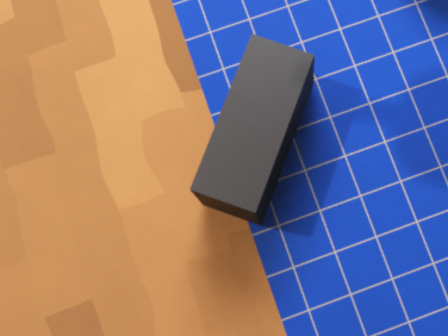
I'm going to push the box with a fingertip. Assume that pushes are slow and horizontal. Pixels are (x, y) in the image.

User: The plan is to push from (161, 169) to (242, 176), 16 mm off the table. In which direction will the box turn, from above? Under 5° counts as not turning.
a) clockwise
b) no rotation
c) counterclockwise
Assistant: c
